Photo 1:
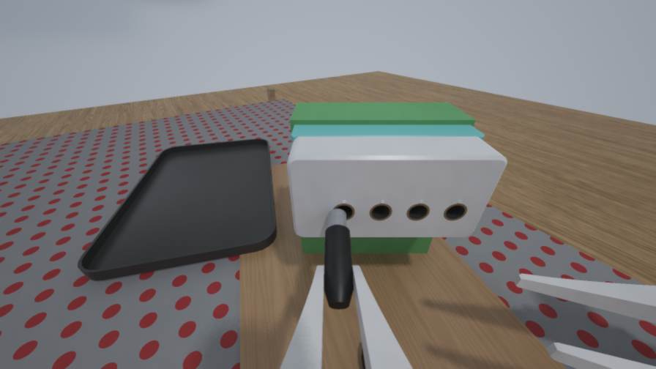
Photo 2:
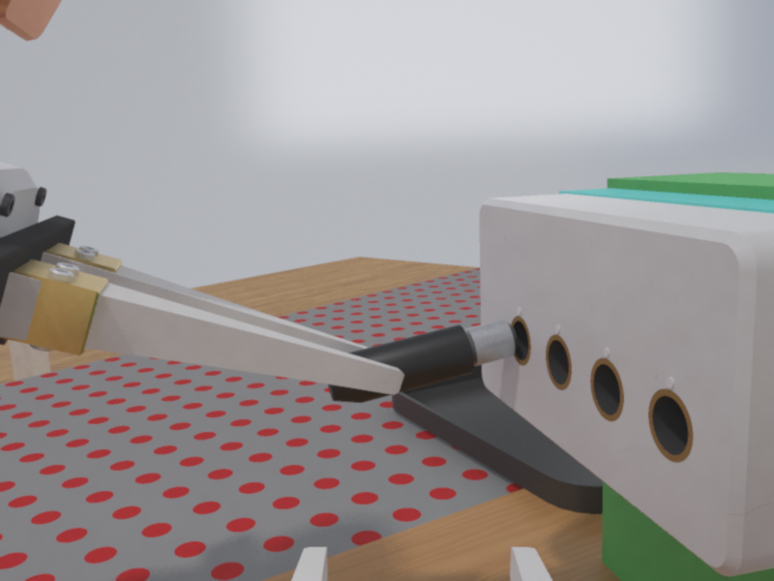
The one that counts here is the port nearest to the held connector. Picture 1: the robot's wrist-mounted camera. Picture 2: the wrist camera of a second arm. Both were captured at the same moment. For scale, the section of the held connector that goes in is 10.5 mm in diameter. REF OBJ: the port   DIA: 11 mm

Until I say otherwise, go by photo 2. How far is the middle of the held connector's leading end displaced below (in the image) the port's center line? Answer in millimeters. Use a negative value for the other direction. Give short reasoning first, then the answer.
Tip at (512, 336), port at (520, 340)
Gap along the axis ≈ 0.7 mm
Pushed straight in, it lands at (514, 336)
Its miss has a component of 5.0 px up in the image
Scale that way ≈ 3.67 px/mm
Offset = 5.0 / 3.67 = 1.4 mm
So: -1.4

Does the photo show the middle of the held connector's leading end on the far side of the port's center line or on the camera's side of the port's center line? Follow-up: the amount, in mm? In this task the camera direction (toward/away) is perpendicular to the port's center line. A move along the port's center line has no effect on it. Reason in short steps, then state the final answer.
Photo 2: tip at (512, 336), port at (520, 340)
Photo 1: tip at (337, 212), port at (343, 212)
Let g be the gap along the axis, d the offset away from photo 2's camera, and s the offset downward in photo 2
s ≈ -1.4 mm
In photo 2 it looks 2.1 mm out along the axis: 0.92 g + 0.39 d = 2.1
In photo 1 it looks -3.8 mm across the axis (right is positive): -0.98 d + 0.18 s = -3.8
Solving: g = 0.7 mm, d = 3.6 mm
So: Far side, 3.6 mm

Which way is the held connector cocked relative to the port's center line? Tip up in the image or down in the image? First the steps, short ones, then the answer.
Tip at (512, 336)
50 mm back along its center line: (336, 382)
If it were straight, that would be at (333, 355)
The difference has a component of 27.5 px down in the image
At about 3.84 px/mm, that's 27.5 / 3.84 = 7.2 mm
Its tail end leans asin(7.2 / 50) = 8° that way, so its tip points up in the image
So: Up

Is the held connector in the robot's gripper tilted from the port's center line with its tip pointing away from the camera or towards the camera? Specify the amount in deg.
Towards, 3°
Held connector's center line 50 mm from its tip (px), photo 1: (338, 300)
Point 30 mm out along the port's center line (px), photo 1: (346, 252)
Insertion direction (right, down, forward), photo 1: [0.00, -0.57, 0.82]
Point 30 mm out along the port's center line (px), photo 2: (414, 352)
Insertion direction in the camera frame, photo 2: [0.97, -0.08, 0.23]
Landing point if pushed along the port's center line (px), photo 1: (337, 211)
